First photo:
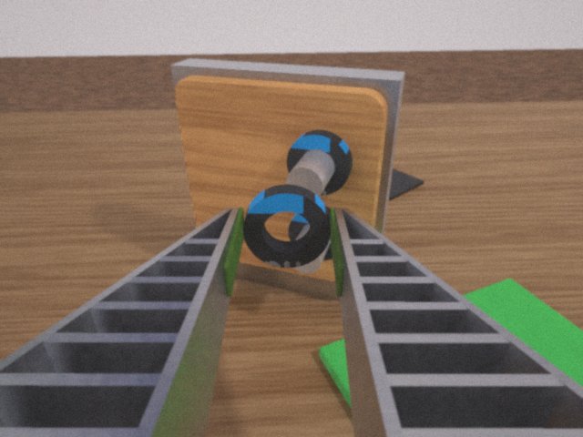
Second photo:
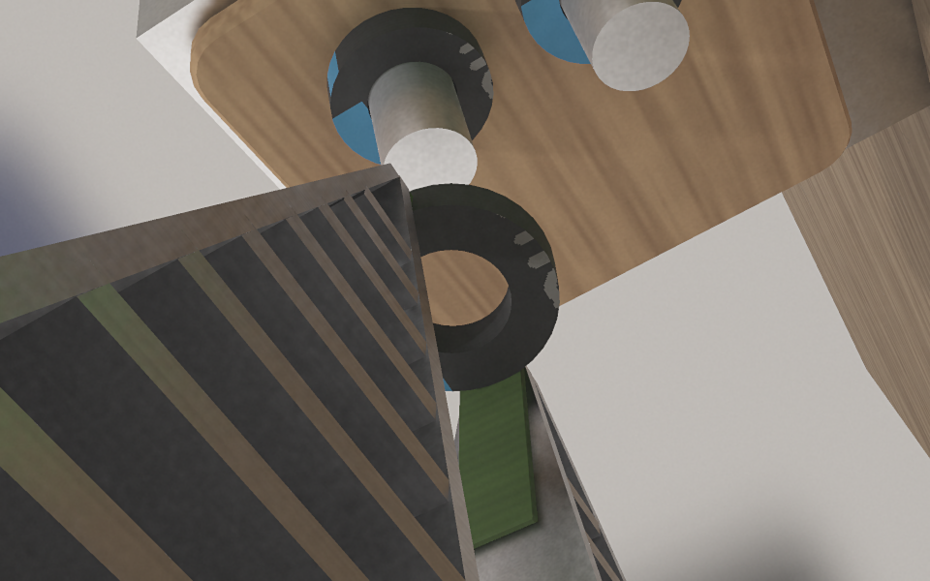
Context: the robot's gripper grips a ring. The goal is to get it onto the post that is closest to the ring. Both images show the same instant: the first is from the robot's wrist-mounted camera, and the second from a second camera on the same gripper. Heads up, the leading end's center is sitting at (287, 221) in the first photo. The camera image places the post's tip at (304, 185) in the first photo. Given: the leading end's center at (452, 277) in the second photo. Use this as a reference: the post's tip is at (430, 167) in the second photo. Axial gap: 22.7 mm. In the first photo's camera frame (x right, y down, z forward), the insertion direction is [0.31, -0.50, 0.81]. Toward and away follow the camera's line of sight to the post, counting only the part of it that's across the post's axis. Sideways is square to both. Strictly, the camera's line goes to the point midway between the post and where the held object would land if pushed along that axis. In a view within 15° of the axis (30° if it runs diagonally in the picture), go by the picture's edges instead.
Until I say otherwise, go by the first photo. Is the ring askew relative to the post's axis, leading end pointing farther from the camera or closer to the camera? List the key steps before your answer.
Leading end at (287, 221)
10 mm back along its center line: (286, 241)
If it were straight, that would be at (274, 241)
The difference has a component of 5.5 px closer to the camera
At about 2.99 px/mm, that's 5.5 / 2.99 = 1.8 mm
Its rear end leans asin(1.8 / 10) = 10° that way, so its leading end points farther from the camera
Answer: Farther
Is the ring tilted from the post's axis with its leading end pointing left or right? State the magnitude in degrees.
15° left
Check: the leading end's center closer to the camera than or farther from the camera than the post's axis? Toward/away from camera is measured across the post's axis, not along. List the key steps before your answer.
The first photo: leading end at (287, 221), post at (304, 185)
The second photo: leading end at (452, 277), post at (430, 167)
Let g be the gap along the axis, d the offset away from the first photo's camera, and s the offset to the right in the first photo
s ≈ 2.0 mm
In the first photo it looks 11.0 mm out along the axis: 0.53 g + 0.85 d - 0.01 s = 11.0
In the second photo it looks -0.8 mm across the axis (right is positive): 0.98 d + 0.19 s = -0.8
Solving: g = 22.7 mm, d = -1.2 mm
Answer: Closer
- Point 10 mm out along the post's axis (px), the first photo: (294, 199)
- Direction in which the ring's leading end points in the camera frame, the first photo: [0.00, -0.50, 0.87]
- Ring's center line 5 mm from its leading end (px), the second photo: (451, 299)
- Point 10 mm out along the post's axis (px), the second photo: (443, 216)
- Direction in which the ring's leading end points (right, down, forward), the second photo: [0.00, -0.50, 0.87]
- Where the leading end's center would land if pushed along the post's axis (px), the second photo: (421, 156)
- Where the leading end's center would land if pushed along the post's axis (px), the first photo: (311, 186)
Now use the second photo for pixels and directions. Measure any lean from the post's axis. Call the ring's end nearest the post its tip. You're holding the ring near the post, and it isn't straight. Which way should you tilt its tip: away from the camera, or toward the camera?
toward
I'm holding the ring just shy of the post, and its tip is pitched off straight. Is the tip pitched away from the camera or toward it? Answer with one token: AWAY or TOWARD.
AWAY
